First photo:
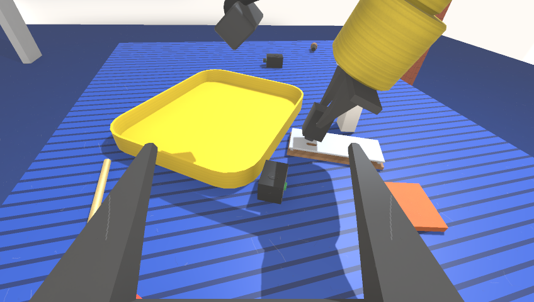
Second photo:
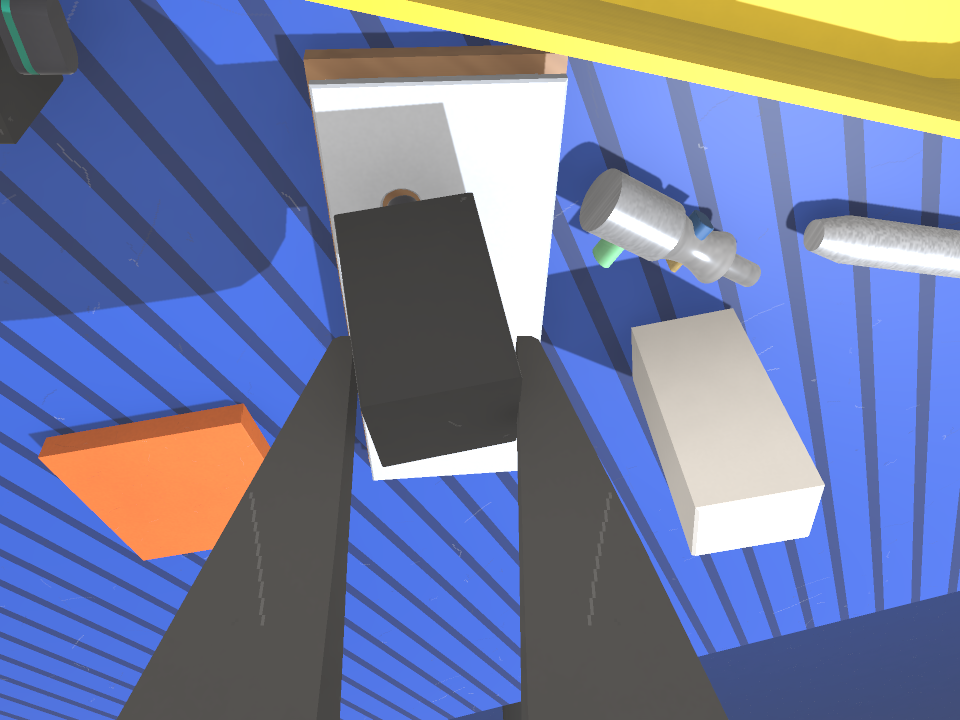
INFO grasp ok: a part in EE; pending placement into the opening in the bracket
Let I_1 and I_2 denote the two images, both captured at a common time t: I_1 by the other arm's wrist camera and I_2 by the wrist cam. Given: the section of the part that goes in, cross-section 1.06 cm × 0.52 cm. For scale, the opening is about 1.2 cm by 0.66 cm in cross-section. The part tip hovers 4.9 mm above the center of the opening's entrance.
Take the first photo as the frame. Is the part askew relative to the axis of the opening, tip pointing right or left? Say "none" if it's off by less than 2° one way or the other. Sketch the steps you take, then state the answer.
Tip at [308, 139]
30 mm back along its center line: [321, 116]
If it were straight, that would be at [313, 115]
The difference has a component of 7.6 px right
At about 0.99 px/mm, that's 7.6 / 0.99 = 7.7 mm
Its rear end leans asin(7.7 / 30) = 15° that way, so its tip points left
=> left
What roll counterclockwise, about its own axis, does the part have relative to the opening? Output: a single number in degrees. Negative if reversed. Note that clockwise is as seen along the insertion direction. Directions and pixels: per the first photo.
4
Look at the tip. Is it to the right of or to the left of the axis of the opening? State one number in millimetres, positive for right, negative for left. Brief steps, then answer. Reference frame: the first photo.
Tip at [308, 139], opening at [311, 143]
Gap along the axis ≈ 4.9 mm
Pushed straight in, it lands at [307, 142]
Its miss has a component of 3.9 px left
Scale that way ≈ 0.91 px/mm
Offset = 3.9 / 0.91 = 4.3 mm
=> -4.3
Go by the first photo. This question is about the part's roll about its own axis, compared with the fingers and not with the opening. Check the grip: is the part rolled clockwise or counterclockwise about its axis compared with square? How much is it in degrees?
counterclockwise, 1°
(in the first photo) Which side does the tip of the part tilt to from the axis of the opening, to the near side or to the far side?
near side
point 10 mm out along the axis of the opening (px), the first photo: [313, 136]
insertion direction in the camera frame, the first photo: [-0.06, 0.77, 0.63]
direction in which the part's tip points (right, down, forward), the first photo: [-0.34, 0.77, 0.54]
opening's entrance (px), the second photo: [403, 220]
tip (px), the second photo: [404, 216]
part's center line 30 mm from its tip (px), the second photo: [436, 375]
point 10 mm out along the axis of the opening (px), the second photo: [404, 255]
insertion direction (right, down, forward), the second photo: [-0.09, -0.71, 0.70]
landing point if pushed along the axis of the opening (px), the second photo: [403, 199]
